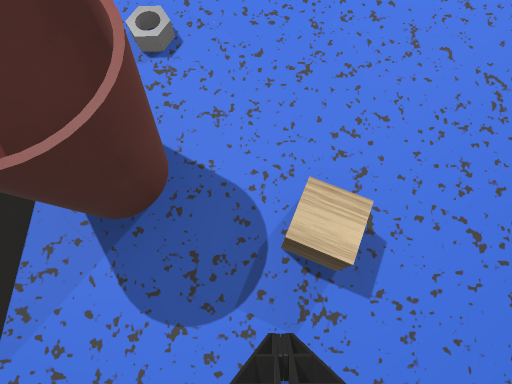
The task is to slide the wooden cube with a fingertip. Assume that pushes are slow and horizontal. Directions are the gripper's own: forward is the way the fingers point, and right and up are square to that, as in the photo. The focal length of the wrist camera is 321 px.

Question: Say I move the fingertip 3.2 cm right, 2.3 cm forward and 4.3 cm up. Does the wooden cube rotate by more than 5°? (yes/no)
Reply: yes
